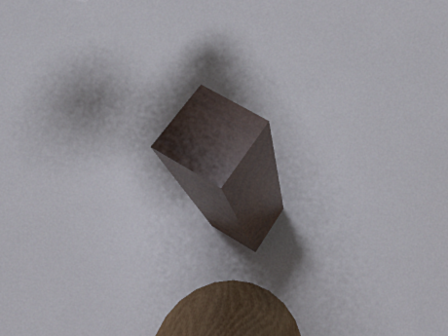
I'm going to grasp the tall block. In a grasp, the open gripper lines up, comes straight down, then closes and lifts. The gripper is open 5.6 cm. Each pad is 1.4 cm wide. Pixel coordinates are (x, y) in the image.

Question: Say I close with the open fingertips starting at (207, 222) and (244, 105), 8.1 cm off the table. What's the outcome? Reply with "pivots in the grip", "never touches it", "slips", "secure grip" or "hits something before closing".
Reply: secure grip
